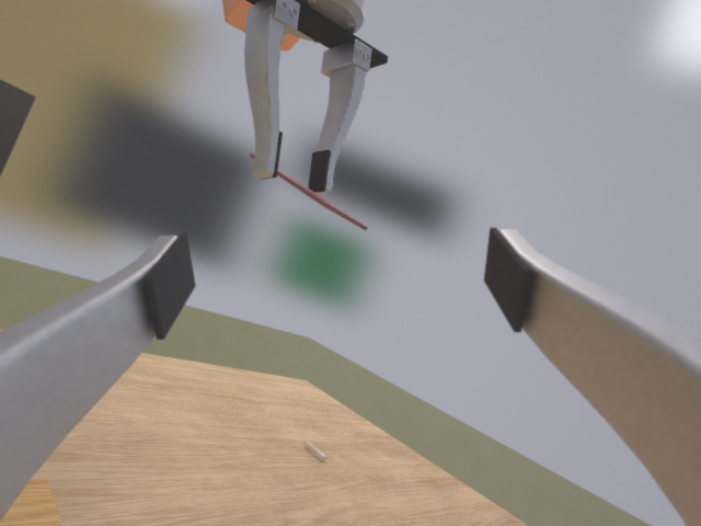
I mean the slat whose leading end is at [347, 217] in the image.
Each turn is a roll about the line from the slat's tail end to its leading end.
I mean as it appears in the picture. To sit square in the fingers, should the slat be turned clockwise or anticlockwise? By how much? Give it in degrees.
Anticlockwise, 12 degrees
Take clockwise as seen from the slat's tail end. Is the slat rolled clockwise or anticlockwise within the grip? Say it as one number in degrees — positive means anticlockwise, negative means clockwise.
12
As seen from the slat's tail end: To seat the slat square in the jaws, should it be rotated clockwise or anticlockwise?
Clockwise
